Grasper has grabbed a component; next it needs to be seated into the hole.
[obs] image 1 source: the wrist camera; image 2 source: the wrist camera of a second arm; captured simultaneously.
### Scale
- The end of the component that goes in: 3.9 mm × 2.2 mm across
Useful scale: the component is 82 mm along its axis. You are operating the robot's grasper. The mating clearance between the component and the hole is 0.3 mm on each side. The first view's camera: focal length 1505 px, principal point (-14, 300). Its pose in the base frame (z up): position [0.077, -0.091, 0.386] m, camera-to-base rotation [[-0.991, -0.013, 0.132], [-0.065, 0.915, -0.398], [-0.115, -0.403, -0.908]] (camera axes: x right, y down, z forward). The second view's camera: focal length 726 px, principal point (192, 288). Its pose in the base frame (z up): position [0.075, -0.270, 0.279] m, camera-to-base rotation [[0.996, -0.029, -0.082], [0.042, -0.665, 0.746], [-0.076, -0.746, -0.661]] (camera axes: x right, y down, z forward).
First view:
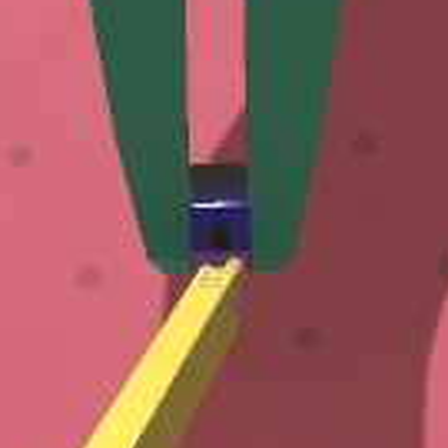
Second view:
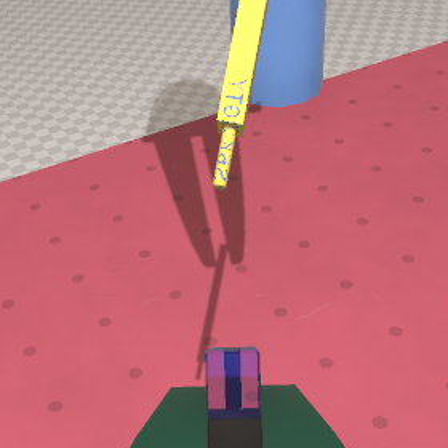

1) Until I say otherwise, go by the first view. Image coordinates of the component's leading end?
(234, 272)
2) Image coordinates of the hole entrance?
(220, 239)
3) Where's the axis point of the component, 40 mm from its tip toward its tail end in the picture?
(159, 402)
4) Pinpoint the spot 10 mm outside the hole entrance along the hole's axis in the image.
(222, 261)
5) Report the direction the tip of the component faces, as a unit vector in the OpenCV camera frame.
[0.34, -0.34, 0.88]
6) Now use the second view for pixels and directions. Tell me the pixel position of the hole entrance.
(231, 348)
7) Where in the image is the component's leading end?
(219, 187)
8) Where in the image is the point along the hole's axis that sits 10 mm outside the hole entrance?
(230, 288)
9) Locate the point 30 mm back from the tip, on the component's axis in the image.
(253, 7)
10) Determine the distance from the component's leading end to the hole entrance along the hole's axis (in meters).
0.026 m
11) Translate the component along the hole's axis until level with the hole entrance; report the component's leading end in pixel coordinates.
(223, 350)
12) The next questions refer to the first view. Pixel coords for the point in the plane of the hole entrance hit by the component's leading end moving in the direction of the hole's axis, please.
(229, 214)
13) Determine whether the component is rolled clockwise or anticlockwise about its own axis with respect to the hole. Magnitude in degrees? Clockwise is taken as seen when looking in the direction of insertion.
Hard to tell from this view: somewhere between 17° clockwise and 13° anticlockwise. I'd look again from closer, or from another side.
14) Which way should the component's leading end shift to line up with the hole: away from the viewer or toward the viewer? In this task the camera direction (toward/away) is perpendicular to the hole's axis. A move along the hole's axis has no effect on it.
away
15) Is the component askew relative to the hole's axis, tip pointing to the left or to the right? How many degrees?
right, 12°
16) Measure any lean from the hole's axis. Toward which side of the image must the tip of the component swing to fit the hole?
Left
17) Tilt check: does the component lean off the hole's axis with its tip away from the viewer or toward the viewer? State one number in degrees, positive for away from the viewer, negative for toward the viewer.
-1
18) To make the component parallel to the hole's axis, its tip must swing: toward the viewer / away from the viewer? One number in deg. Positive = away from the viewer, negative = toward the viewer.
1
